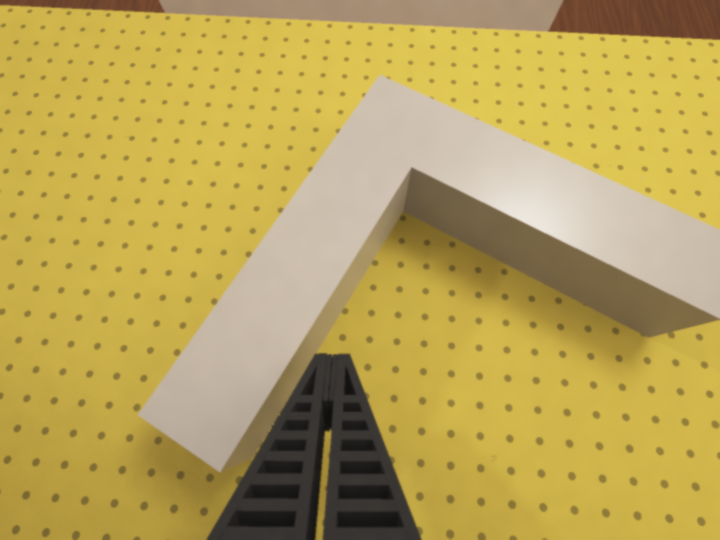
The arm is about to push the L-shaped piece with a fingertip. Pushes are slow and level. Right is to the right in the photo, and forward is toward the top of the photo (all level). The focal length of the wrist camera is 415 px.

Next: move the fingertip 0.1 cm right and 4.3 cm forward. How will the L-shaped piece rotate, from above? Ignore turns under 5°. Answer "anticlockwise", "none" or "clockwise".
clockwise

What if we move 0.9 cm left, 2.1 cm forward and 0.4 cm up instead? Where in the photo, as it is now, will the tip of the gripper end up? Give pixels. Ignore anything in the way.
(305, 301)

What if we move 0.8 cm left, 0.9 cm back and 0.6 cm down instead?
(310, 400)

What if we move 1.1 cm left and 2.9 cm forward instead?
(301, 282)
